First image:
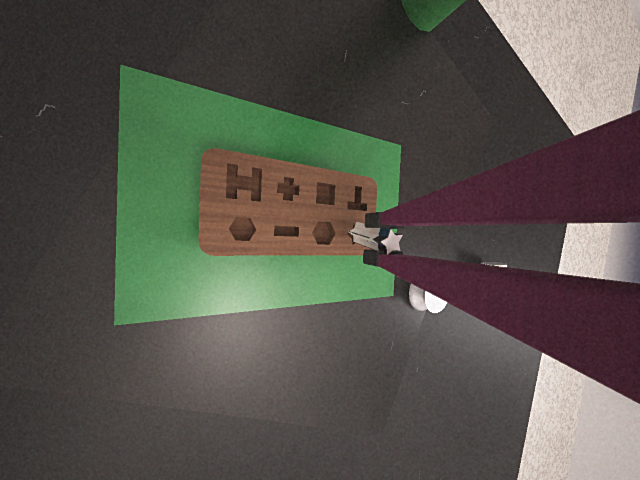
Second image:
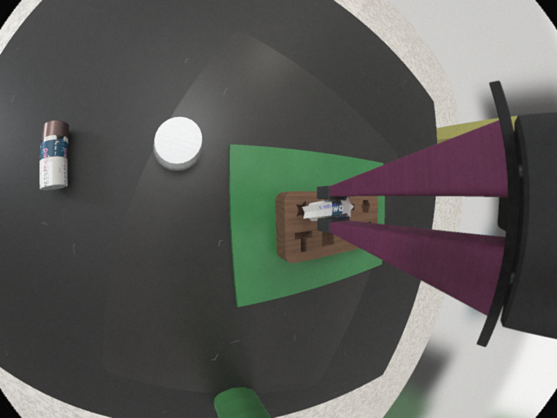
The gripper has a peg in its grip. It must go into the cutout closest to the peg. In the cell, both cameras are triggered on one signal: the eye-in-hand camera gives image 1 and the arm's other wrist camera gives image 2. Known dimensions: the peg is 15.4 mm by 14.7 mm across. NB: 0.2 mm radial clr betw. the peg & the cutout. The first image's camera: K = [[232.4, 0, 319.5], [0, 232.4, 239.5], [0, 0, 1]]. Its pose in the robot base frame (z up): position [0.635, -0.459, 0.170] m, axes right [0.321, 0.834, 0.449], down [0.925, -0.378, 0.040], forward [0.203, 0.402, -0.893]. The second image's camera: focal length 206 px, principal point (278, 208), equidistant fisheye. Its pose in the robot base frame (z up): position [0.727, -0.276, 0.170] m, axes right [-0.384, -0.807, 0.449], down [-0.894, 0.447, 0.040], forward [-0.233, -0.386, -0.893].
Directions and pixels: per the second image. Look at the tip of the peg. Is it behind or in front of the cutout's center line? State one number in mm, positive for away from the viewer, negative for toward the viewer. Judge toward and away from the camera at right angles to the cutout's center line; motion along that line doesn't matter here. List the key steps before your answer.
The second image: leading end at (308, 212), cutout at (303, 210)
The first image: leading end at (357, 232), cutout at (356, 234)
Let g be the gap along the axis, d the offset away from the second image's camera, and s the offset downward in the second image
s ≈ 1.5 mm
In the second image it looks 4.7 mm out along the axis: 0.56 g + 0.83 d - 0.01 s = 4.7
In the first image it looks 1.2 mm out along the axis: 0.58 g - 0.81 d + 0.11 s = 1.2
Solving: g = 5.0 mm, d = 2.3 mm
So: 2.3
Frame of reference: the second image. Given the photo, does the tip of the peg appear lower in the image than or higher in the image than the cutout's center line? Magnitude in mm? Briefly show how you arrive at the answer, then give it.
Leading end at (308, 212), cutout at (303, 210)
Gap along the axis ≈ 5.0 mm
Pushed straight in, it lands at (305, 212)
Its miss has a component of 1.8 px toward the bottom of the picture
Scale that way ≈ 1.15 px/mm
Offset = 1.8 / 1.15 = 1.6 mm
So: lower, 1.6 mm
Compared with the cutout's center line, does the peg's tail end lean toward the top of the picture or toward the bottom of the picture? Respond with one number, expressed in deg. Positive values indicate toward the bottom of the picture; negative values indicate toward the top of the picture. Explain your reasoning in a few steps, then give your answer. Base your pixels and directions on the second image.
Leading end at (308, 212)
30 mm back along its center line: (334, 208)
If it were straight, that would be at (332, 214)
The difference has a component of 6.2 px toward the top of the picture
At about 1.36 px/mm, that's 6.2 / 1.36 = 4.6 mm
Its tail end leans asin(4.6 / 30) = 9° that way, so its leading end points toward the bottom of the picture
So: -9
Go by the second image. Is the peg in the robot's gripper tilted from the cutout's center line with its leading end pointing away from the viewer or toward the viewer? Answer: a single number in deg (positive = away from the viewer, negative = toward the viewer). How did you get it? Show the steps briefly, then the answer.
If it were straight, the peg would be seen about 35° from end-on
It's seen about 41° from end-on
Its tail end leans 41 - 35 = 6° away from the viewer, so its leading end points toward the viewer
So: -6
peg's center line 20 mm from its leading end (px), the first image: (372, 236)
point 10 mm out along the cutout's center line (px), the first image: (364, 234)
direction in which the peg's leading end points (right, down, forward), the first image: [-0.33, -0.17, 0.93]
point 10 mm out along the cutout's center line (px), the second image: (310, 210)
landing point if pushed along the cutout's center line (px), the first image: (354, 232)
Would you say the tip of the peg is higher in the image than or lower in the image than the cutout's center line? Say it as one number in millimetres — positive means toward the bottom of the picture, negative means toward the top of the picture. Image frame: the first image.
-1.9
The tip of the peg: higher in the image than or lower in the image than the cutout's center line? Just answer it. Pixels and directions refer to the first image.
higher
